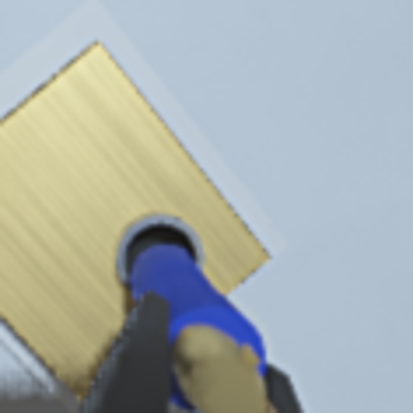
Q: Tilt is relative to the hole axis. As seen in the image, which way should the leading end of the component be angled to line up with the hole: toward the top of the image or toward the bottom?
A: bottom
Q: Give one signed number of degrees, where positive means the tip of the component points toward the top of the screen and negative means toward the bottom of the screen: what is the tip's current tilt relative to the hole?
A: 3
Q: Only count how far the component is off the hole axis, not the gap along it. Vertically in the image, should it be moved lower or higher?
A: Higher
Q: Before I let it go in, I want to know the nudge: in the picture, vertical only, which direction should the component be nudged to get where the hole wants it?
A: Up
